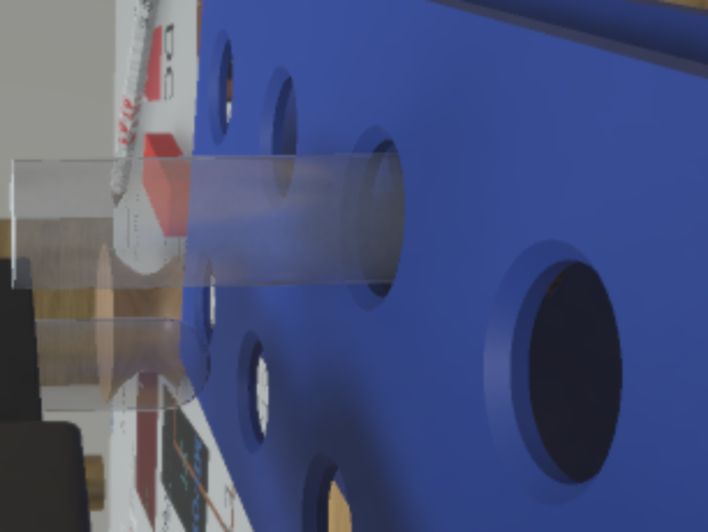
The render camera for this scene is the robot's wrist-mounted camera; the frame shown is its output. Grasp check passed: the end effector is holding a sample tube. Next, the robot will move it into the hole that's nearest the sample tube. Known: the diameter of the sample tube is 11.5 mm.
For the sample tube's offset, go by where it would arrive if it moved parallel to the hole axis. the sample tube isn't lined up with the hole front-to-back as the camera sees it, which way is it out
forward, toward the camera
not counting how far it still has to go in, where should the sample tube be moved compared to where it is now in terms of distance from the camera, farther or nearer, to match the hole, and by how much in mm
farther, 6.4 mm
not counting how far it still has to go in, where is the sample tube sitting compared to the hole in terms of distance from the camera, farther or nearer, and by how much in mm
nearer, 6.4 mm
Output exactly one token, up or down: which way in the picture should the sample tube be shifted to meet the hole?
down
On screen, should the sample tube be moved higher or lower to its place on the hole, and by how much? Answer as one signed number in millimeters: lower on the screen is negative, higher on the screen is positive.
-3.8 mm
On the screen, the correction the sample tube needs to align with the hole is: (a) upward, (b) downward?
(b) downward
